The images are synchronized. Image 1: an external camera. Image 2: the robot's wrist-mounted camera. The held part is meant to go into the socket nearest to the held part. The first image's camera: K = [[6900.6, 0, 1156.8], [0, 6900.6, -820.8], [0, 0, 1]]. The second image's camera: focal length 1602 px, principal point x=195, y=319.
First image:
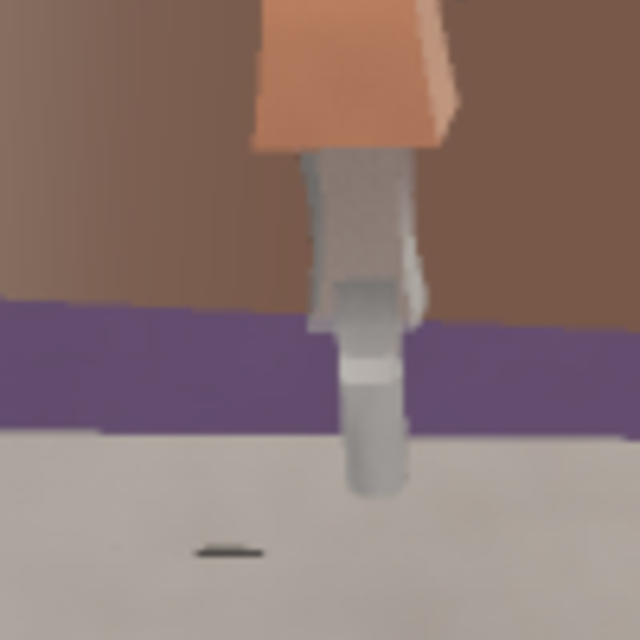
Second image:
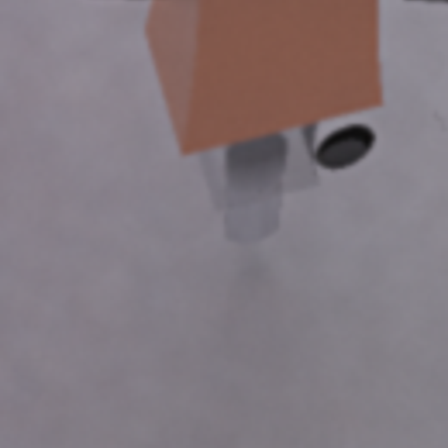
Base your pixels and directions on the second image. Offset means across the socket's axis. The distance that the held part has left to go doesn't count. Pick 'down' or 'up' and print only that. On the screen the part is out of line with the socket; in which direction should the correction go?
up

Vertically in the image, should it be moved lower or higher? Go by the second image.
Higher

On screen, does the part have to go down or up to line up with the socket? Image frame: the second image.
Up

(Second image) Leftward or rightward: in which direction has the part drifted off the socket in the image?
Leftward

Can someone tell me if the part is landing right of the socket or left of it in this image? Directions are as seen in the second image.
It's landing left of it.

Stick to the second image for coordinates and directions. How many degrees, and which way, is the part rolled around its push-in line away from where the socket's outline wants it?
13° clockwise.

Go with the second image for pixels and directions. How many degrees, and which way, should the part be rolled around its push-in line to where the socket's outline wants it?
13° counterclockwise.

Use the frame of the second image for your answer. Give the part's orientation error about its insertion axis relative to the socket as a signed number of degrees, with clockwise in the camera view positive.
13°

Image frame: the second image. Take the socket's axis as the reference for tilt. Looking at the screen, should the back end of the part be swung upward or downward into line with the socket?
downward

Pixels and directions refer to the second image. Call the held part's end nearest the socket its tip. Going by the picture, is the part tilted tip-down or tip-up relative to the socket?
tip-down

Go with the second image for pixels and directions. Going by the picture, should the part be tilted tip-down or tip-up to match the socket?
tip-up
